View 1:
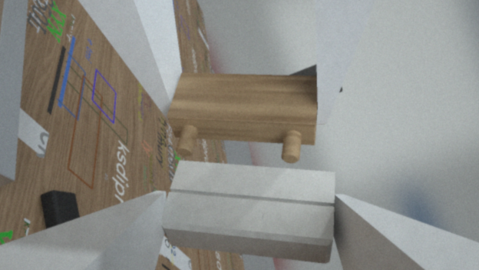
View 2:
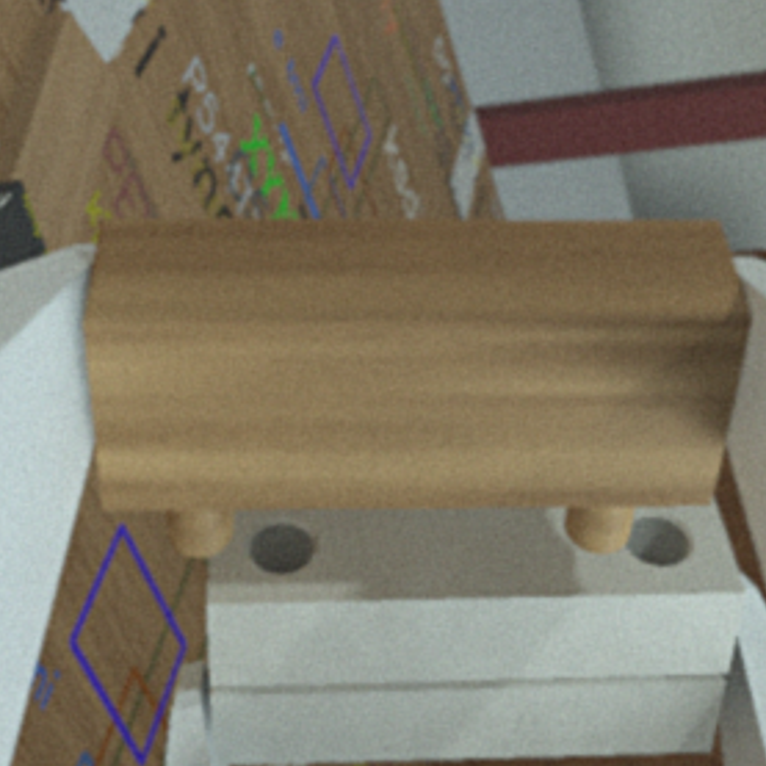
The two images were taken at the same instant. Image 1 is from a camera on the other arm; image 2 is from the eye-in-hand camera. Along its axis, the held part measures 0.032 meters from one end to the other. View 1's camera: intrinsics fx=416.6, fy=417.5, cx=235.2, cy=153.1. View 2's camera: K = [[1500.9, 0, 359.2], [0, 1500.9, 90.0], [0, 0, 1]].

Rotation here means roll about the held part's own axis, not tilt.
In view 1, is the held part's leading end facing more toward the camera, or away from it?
toward
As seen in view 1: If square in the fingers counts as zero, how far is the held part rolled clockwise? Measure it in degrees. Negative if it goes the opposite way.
3
